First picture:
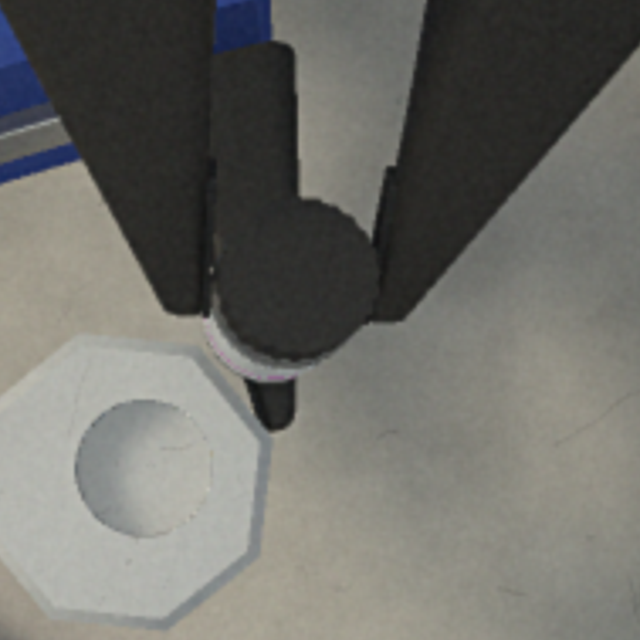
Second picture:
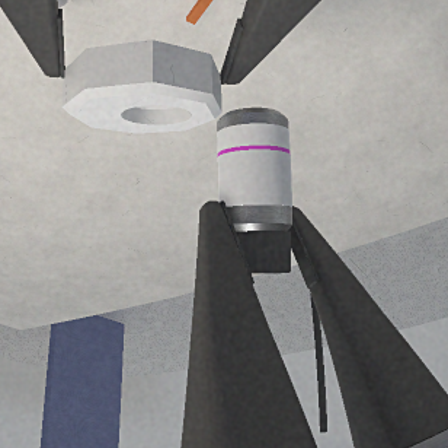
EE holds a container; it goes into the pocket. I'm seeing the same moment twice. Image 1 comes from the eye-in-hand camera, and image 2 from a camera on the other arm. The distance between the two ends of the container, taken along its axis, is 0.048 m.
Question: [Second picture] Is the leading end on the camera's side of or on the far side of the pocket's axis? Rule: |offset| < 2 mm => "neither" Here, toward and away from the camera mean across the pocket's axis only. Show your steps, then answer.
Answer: Leading end at (252, 116), pocket at (156, 115)
Gap along the axis ≈ 4.0 mm
Pushed straight in, it lands at (251, 103)
Its miss has a component of 10.8 px towards the camera
Scale that way ≈ 0.87 px/mm
Offset = 10.8 / 0.87 = 12.4 mm
Answer: camera's side
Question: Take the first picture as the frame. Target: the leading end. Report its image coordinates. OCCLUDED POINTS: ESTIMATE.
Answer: (267, 319)
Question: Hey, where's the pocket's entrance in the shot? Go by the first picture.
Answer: (143, 468)
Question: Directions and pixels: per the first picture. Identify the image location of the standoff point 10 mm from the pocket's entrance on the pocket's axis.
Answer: (142, 468)
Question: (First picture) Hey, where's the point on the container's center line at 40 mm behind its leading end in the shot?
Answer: (293, 283)
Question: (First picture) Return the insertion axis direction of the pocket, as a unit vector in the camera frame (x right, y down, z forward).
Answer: [-0.01, -0.10, 0.99]
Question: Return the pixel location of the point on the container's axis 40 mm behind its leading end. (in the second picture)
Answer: (255, 246)
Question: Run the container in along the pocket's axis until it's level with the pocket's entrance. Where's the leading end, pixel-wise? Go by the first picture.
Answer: (265, 322)
